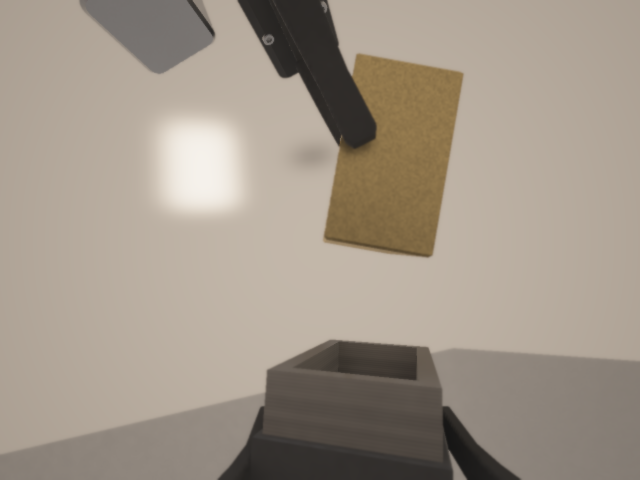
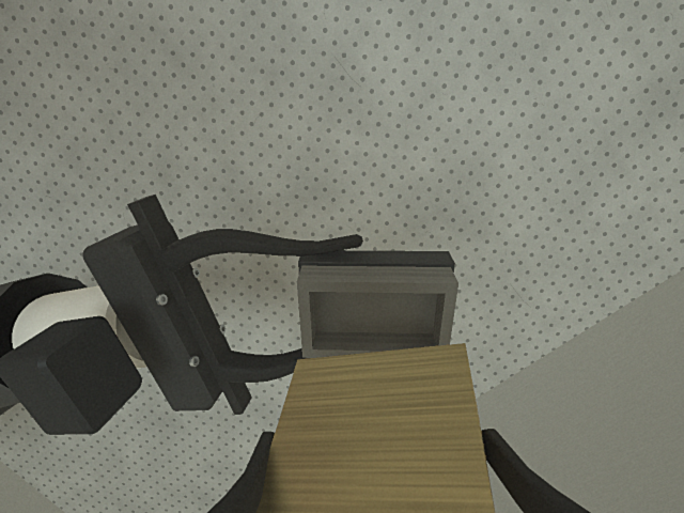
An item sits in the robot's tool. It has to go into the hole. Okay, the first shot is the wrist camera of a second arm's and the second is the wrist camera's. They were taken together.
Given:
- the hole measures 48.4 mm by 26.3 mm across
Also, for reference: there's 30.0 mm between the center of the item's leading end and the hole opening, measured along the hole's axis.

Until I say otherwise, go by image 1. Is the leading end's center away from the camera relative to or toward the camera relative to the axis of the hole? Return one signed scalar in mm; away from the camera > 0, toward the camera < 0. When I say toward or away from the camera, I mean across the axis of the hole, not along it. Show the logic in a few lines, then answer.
Image 1: leading end at (364, 248), hole at (367, 355)
Image 2: leading end at (386, 378), hole at (375, 322)
Let g be the gap along the axis, d the offset away from image 1's camera, and s the offset to the right in image 1
s ≈ -1.6 mm
In image 1 it looks 30.0 mm out along the axis: 0.99 g + 0.16 d = 30.0
In image 2 it looks 2.4 mm across the axis (right is positive): 1.0 d + 0.06 s = 2.4
Solving: g = 29.9 mm, d = 2.5 mm
So: 2.5
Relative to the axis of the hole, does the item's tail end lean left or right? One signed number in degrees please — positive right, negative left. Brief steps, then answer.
Leading end at (364, 248)
30 mm back along its center line: (381, 149)
If it were straight, that would be at (366, 153)
The difference has a component of 14.8 px right
At about 3.31 px/mm, that's 14.8 / 3.31 = 4.5 mm
Its tail end leans asin(4.5 / 30) = 9° that way, so its leading end points left
So: 9
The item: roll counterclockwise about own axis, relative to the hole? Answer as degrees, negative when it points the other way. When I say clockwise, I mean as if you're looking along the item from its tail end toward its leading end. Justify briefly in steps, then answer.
Across its leading end, its midline runs from (324, 241) to (403, 255)
Matched to the hole, that would run from (326, 242) to (404, 255)
So it's rolled about 16° counterclockwise
So: 16
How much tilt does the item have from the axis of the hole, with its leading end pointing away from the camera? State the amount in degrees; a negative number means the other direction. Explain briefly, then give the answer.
Leading end at (364, 248)
30 mm back along its center line: (381, 149)
If it were straight, that would be at (366, 153)
The difference has a component of 5.1 px toward the camera
At about 1.39 px/mm, that's 5.1 / 1.39 = 3.7 mm
Its tail end leans asin(3.7 / 30) = 7° that way, so its leading end points away from the camera
So: 7
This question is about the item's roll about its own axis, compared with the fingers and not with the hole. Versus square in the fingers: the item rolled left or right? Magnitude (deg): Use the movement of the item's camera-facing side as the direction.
17 degrees right
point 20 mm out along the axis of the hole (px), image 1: (368, 282)
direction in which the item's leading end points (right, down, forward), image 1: [-0.18, 0.98, -0.02]
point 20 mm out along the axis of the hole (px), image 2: (377, 360)
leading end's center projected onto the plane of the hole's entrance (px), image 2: (381, 318)
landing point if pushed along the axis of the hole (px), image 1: (361, 353)
